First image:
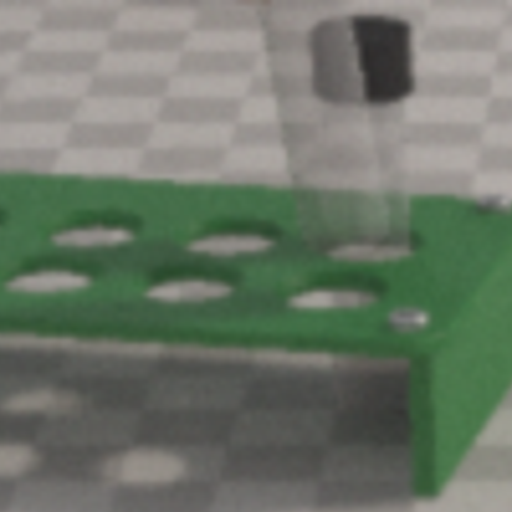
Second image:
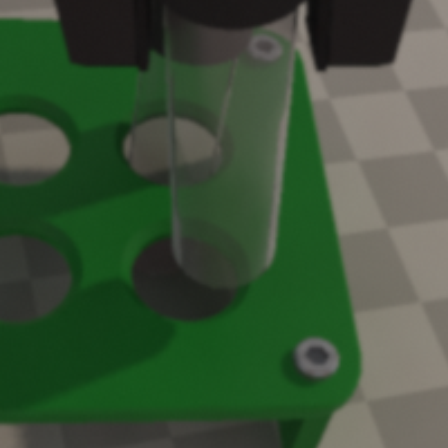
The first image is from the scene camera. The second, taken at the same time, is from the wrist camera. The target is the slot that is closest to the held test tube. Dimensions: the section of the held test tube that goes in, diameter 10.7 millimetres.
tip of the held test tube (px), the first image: (347, 240)
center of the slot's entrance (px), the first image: (332, 289)
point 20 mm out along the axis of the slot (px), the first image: (325, 130)
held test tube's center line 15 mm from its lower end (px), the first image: (324, 122)
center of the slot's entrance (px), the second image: (186, 269)
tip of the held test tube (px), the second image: (223, 248)
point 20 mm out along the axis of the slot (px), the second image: (210, 152)
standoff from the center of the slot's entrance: 7.2 mm
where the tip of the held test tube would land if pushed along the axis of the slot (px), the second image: (214, 286)
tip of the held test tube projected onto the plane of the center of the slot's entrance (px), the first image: (350, 296)

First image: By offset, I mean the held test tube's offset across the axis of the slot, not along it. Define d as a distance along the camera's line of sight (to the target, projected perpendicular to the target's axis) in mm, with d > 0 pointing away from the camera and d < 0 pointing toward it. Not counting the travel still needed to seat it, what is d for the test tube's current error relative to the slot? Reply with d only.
-3.0

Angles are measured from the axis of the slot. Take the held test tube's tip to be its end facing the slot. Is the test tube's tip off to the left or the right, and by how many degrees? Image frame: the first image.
The right, 9°

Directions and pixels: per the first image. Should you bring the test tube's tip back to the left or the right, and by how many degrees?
The left, 9°

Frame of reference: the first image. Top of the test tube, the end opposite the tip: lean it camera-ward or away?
Away
